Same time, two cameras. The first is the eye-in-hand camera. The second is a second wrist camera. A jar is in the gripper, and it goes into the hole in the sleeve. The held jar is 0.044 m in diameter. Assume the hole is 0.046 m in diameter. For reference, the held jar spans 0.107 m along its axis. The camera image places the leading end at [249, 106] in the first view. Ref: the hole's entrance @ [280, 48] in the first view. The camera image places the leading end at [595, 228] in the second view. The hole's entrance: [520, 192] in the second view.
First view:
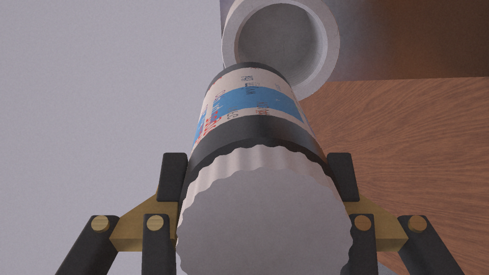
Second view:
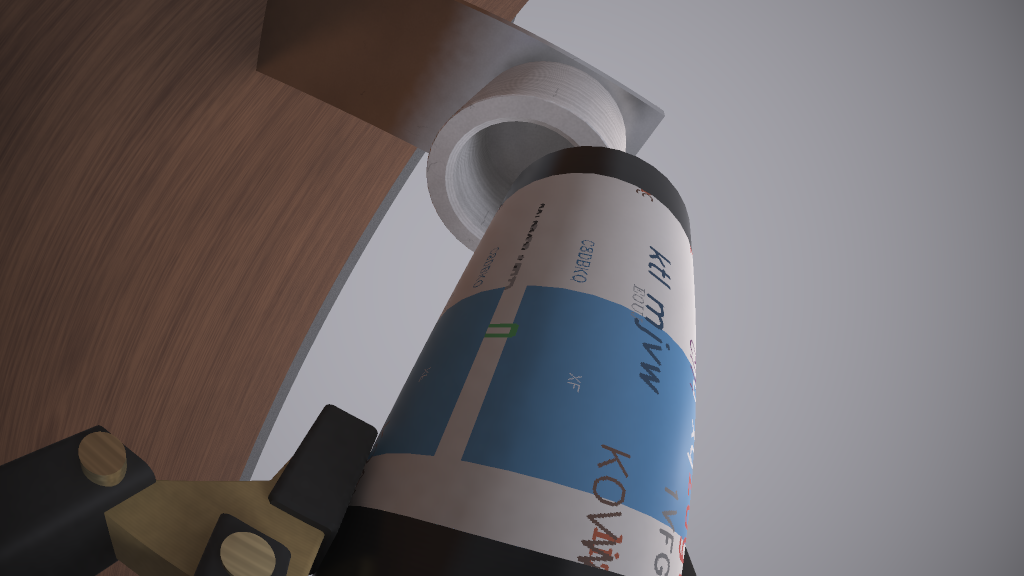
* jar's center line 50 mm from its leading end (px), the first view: [253, 148]
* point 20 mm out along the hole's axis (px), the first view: [284, 57]
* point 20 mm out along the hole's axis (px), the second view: [503, 227]
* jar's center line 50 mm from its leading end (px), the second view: [550, 414]
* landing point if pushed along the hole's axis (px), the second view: [604, 172]
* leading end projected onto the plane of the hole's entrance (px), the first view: [248, 86]
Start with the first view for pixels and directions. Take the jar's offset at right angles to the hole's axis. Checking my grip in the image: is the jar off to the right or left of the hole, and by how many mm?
Left, 21.5 mm
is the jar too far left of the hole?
yes
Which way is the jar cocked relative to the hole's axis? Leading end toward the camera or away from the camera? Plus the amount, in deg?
away, 2.2°
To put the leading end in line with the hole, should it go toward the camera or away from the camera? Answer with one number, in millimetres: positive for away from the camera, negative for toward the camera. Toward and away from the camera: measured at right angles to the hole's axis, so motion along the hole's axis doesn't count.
-17.0
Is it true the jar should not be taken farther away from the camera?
Yes
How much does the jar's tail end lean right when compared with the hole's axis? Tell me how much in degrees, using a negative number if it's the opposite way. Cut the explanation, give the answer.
1.4
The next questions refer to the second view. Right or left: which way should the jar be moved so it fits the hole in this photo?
left
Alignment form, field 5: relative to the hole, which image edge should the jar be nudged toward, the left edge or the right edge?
Left edge
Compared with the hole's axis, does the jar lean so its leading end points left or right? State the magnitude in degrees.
right, 1.5°
